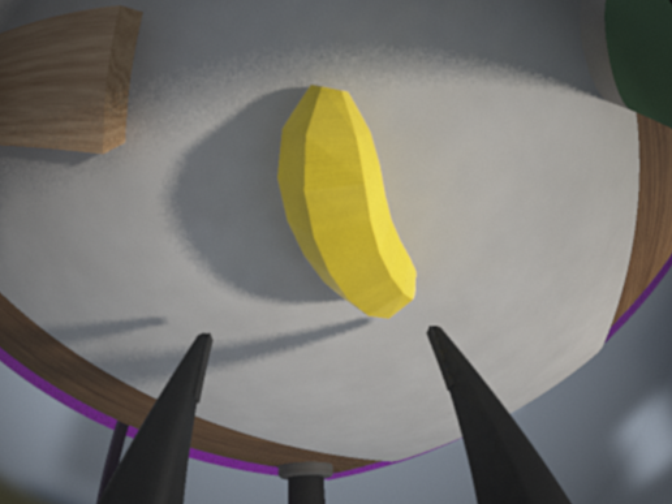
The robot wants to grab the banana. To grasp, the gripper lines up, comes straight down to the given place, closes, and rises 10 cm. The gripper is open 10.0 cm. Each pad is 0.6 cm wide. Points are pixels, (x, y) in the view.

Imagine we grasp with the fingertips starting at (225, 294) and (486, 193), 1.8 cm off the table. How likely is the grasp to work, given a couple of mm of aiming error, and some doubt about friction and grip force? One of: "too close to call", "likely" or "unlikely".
too close to call
